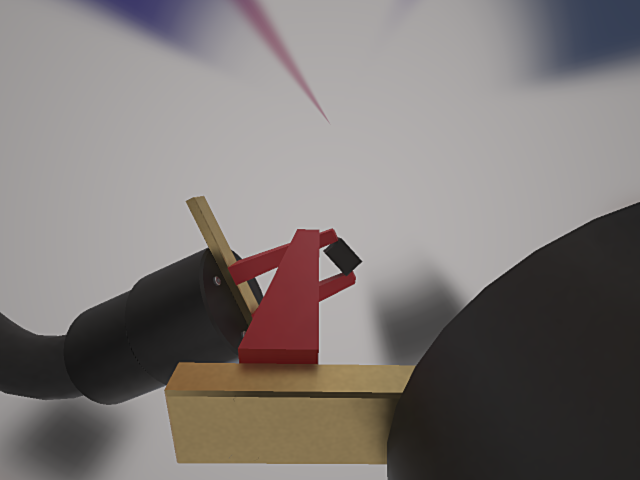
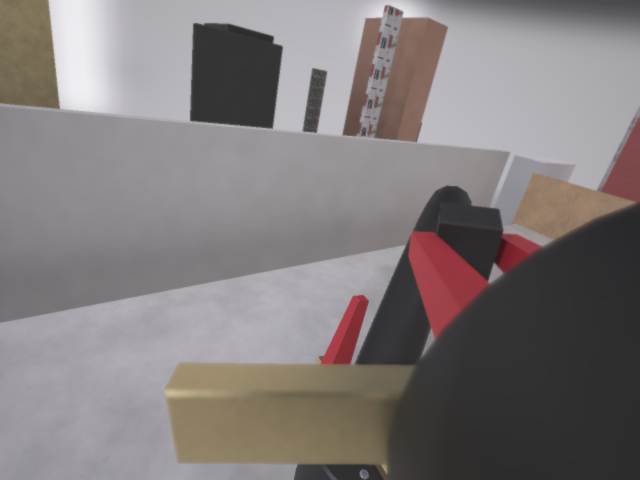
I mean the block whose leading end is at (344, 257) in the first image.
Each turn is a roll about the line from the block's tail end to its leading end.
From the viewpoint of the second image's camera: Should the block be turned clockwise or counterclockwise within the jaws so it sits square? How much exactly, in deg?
18° counterclockwise
